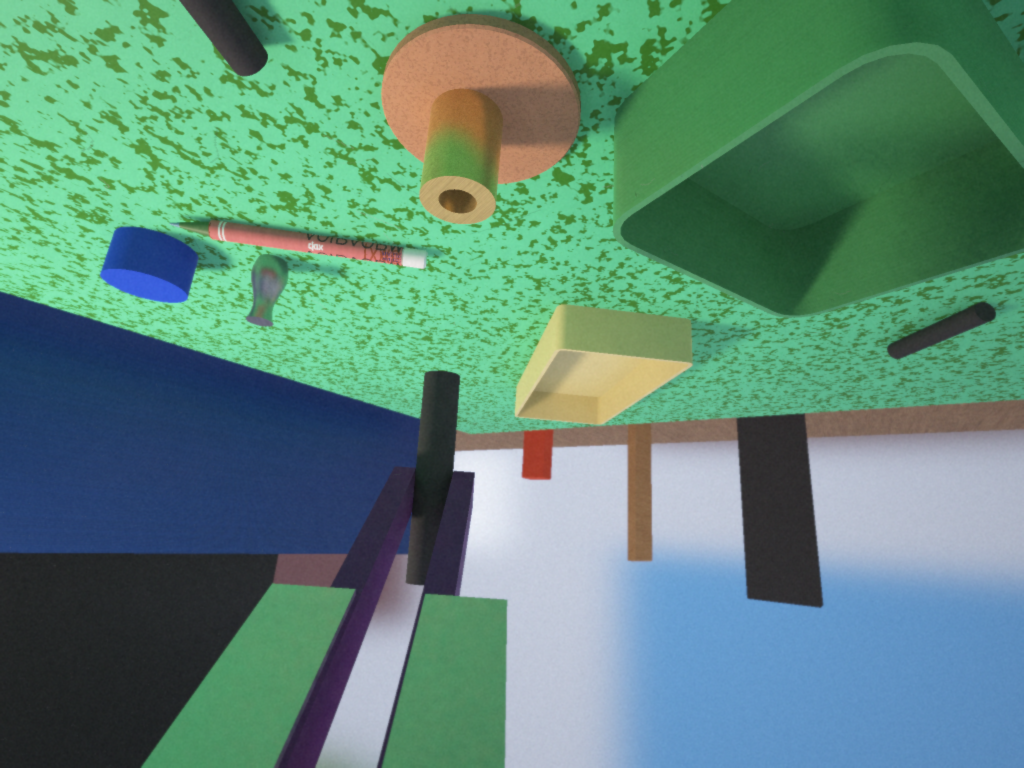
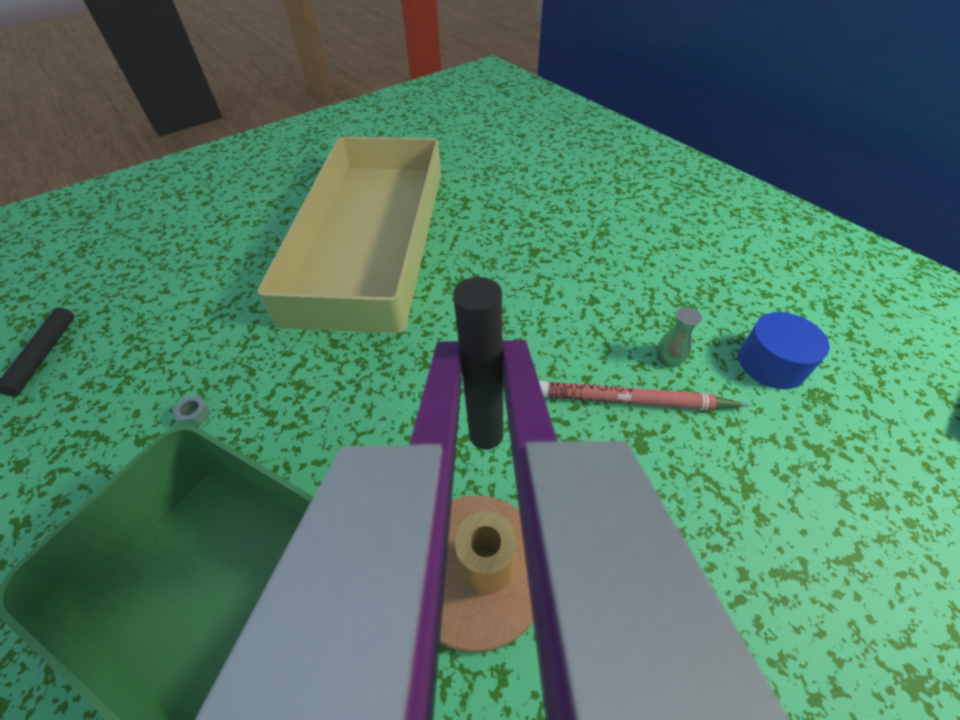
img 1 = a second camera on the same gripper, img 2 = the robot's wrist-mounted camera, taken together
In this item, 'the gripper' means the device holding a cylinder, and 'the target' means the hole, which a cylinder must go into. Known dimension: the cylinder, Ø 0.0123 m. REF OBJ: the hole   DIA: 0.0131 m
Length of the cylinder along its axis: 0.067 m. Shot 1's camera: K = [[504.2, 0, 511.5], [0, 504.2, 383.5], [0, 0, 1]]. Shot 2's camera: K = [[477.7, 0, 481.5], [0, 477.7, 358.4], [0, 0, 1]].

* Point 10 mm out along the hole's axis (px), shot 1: (454, 227)
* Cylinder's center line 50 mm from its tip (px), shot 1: (430, 526)
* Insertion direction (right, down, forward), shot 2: [0.01, 0.63, 0.78]

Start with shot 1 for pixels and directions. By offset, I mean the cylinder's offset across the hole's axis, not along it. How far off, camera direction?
18.9 mm too far from the camera.

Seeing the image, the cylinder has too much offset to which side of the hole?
The right
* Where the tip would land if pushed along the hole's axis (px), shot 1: (458, 232)

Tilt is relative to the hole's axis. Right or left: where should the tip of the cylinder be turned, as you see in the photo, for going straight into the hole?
right

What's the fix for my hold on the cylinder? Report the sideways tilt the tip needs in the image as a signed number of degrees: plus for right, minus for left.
1.7°
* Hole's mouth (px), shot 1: (457, 201)
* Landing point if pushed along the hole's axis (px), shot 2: (487, 498)
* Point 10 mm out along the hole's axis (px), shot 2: (485, 533)

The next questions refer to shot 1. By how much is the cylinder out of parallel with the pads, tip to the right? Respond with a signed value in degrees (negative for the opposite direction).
-1.5
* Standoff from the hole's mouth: 56.2 mm
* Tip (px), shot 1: (442, 375)
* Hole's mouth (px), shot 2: (485, 541)
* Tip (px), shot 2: (486, 434)

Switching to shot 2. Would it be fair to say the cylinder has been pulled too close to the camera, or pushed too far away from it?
pushed

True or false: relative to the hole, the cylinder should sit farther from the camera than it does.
False
